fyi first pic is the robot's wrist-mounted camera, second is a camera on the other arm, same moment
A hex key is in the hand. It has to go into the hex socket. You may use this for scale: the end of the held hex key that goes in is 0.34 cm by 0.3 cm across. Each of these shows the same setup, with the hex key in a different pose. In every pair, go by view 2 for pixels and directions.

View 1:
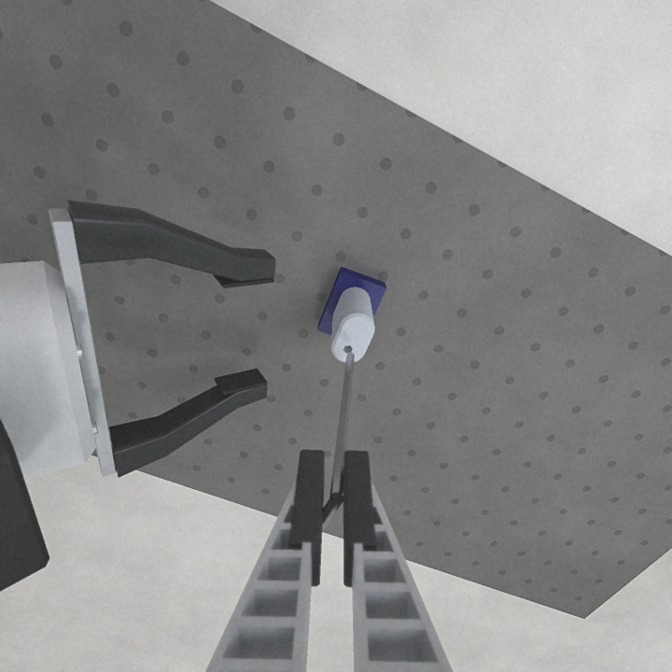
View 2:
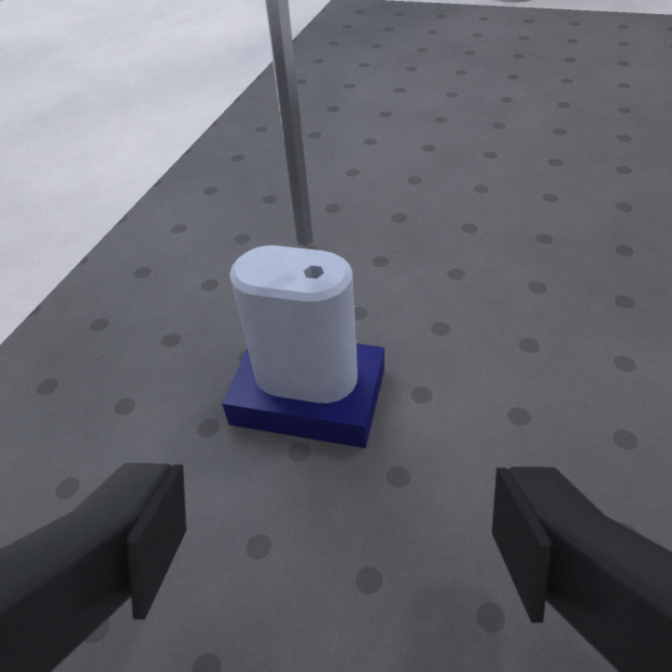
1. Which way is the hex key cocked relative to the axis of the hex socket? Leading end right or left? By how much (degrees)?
0°

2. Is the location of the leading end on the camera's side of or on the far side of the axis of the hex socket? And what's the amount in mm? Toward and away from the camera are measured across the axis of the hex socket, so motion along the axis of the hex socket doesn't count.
1 mm to the far side

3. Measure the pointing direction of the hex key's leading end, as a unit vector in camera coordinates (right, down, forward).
[0.04, 0.64, 0.76]

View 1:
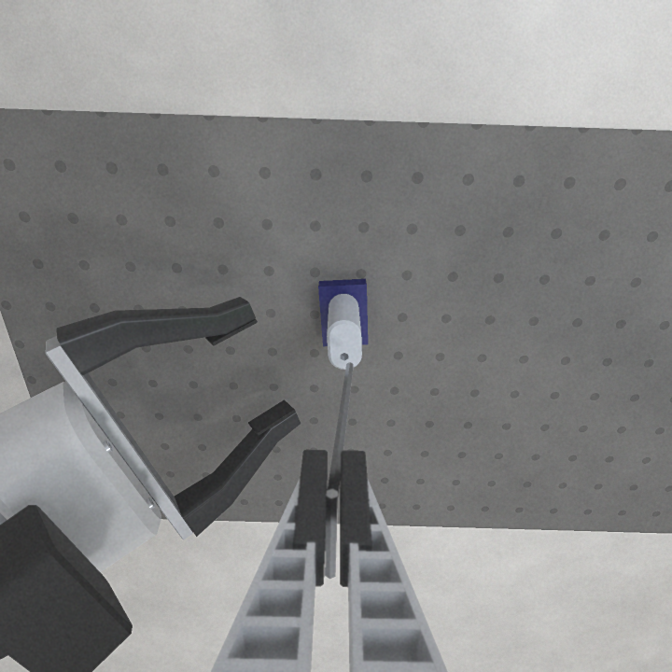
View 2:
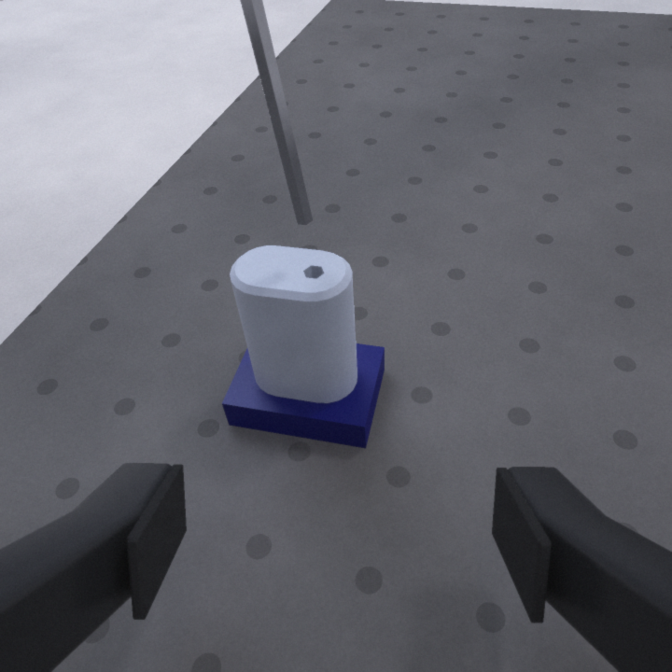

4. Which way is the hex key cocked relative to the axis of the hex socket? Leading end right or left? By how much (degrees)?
6° right

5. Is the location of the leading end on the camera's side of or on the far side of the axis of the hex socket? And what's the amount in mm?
3 mm to the far side

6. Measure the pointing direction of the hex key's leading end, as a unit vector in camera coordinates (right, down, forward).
[0.14, 0.65, 0.75]

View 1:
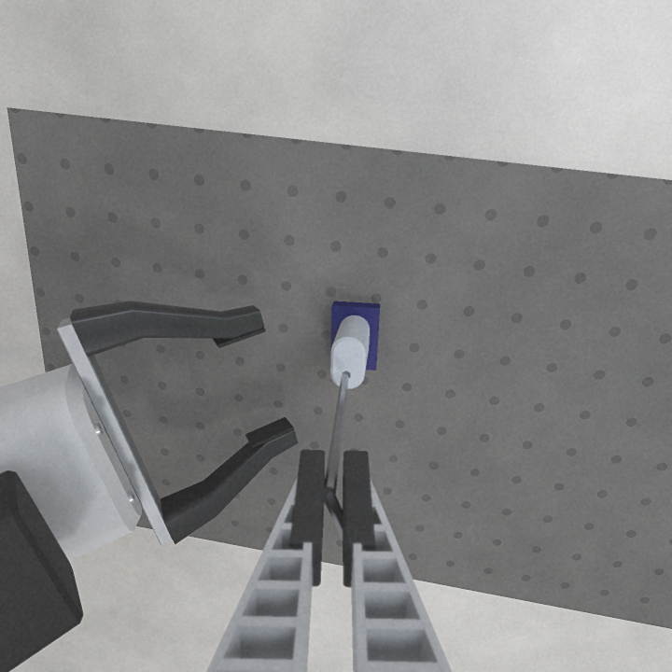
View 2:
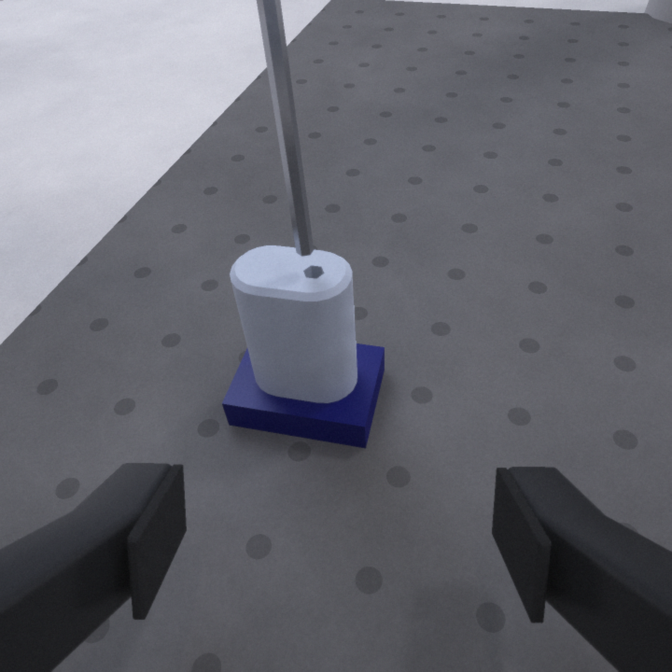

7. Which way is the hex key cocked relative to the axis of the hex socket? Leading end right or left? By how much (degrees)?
1° right

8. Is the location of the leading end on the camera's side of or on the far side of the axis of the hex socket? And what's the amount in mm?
0 mm

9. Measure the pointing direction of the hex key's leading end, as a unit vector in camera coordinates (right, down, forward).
[0.08, 0.74, 0.67]

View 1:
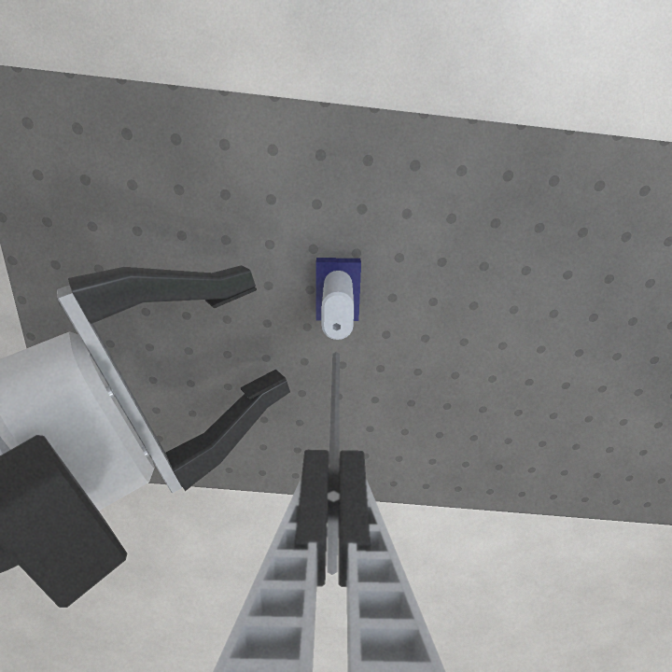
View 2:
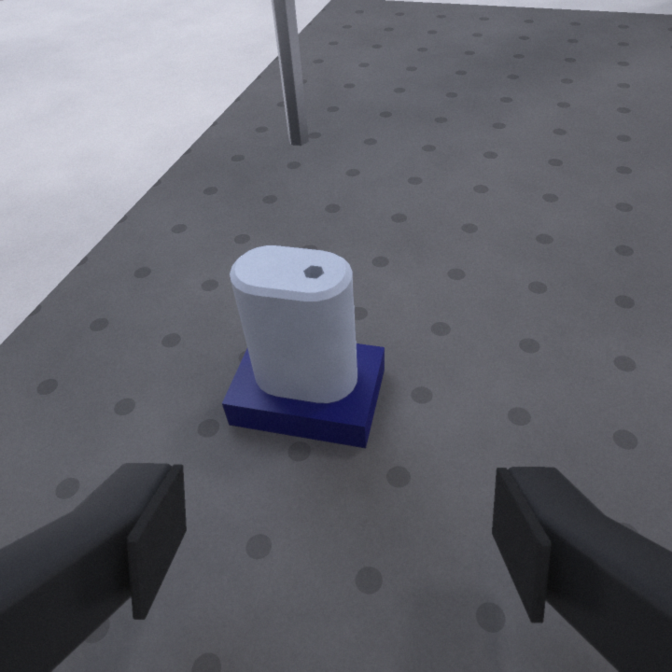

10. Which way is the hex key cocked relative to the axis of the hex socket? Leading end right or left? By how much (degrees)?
0°

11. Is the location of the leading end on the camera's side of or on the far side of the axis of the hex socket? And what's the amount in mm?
0 mm

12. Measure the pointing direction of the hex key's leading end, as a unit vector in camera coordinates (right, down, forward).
[0.05, 0.70, 0.72]
